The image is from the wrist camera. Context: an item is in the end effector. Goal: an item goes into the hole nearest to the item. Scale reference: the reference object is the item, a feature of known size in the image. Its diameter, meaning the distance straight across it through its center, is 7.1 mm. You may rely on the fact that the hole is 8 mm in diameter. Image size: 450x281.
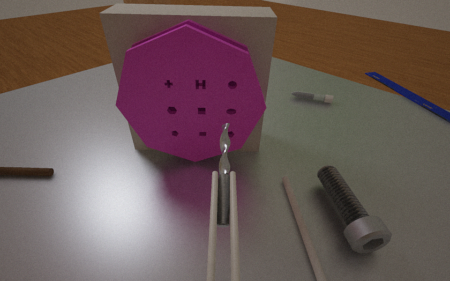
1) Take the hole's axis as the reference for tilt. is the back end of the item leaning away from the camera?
yes
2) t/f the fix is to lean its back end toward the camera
true
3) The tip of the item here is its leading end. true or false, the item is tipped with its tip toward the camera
true
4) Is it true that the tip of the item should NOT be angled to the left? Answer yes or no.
no
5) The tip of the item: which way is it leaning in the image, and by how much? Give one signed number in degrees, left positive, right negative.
-2.1°
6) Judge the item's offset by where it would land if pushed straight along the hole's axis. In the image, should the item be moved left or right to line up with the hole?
Right
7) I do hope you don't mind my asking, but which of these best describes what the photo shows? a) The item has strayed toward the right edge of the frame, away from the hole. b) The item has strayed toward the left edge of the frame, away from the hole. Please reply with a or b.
b
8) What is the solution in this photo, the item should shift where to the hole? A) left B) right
B
